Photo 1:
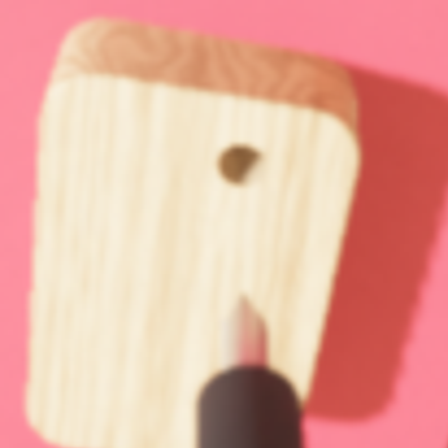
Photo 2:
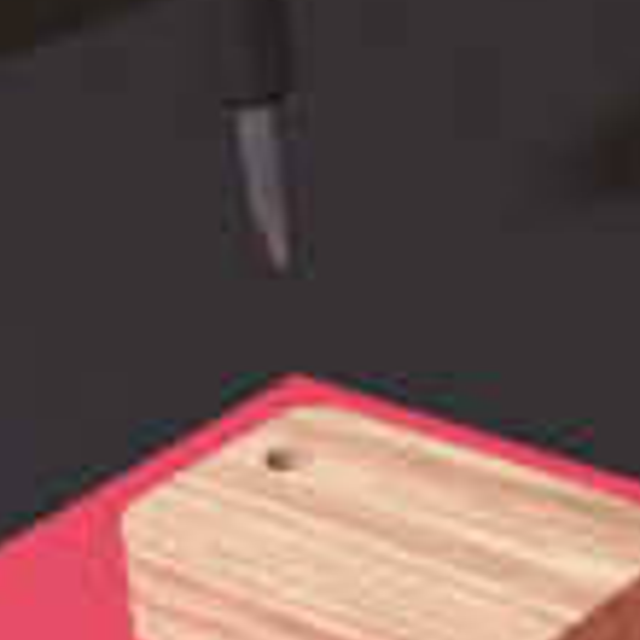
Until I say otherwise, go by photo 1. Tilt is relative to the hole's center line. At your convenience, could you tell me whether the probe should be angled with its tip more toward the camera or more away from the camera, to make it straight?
Toward
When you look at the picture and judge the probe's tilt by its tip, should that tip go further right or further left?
The tip should go further right.
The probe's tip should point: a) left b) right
b
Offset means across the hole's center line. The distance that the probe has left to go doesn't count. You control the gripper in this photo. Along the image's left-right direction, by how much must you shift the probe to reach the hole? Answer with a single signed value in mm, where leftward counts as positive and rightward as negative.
+1 mm
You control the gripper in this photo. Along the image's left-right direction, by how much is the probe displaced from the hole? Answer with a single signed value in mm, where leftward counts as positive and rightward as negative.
-1 mm
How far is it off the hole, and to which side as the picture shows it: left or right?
1 mm to the right
